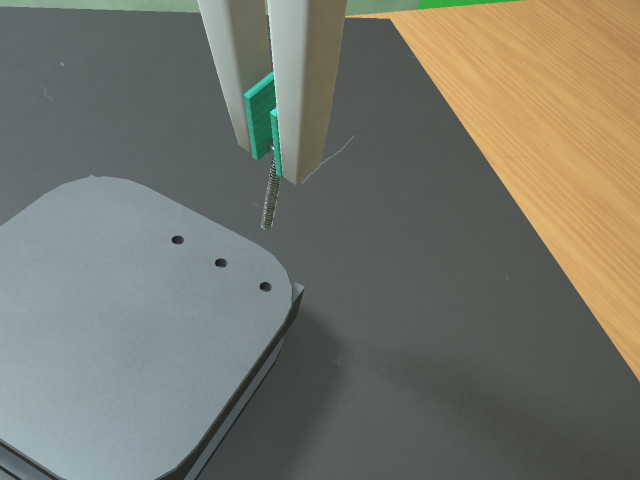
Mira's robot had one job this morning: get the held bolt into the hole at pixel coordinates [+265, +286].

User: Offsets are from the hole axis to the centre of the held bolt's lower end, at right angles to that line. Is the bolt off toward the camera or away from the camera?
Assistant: away from the camera
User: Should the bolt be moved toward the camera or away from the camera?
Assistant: toward the camera
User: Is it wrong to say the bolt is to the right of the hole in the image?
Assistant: Yes
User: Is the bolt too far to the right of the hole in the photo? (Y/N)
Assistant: N
